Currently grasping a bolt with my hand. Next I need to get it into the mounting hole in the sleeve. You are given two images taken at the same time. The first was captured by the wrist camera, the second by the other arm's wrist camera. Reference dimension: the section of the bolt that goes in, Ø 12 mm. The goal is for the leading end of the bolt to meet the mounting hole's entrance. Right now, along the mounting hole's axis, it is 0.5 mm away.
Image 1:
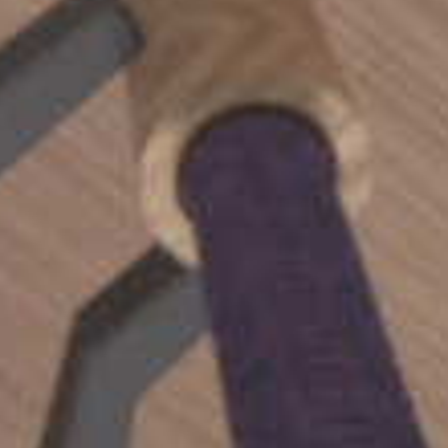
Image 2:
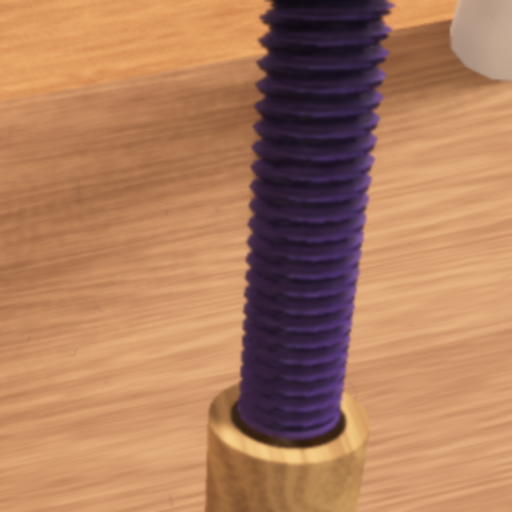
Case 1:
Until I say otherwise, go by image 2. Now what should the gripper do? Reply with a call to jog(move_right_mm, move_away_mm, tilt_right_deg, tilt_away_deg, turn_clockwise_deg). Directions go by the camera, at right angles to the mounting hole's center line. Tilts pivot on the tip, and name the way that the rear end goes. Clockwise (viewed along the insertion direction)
jog(0.0, 0.0, 0, 0, 0)
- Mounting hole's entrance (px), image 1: (256,178)
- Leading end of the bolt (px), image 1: (257,180)
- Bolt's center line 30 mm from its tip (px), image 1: (309,381)
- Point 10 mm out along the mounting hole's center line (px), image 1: (271,236)
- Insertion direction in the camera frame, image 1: [-0.03, -0.47, 0.88]
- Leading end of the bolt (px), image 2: (288,413)
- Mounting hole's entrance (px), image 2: (288,416)
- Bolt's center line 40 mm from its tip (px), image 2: (323,38)
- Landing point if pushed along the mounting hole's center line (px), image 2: (288,416)
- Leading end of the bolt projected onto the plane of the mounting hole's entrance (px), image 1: (256,178)
